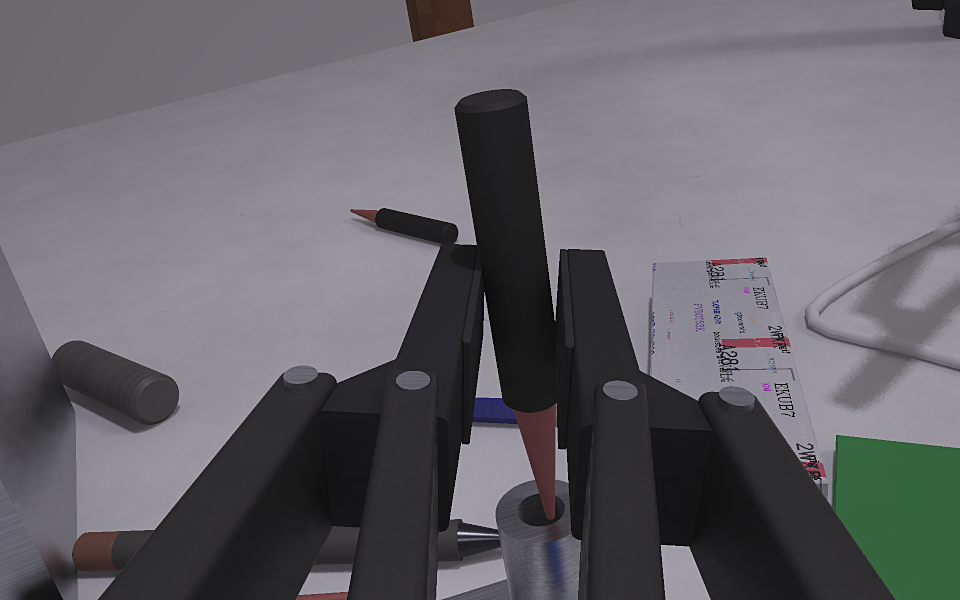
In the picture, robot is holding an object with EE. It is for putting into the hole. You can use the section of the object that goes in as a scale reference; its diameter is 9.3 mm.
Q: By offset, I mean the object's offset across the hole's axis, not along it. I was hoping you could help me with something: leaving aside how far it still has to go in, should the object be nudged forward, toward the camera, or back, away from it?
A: back
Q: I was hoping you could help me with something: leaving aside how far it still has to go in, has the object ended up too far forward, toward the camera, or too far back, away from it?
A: forward
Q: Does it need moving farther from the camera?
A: Yes.
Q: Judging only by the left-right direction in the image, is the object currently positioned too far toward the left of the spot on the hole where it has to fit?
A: No
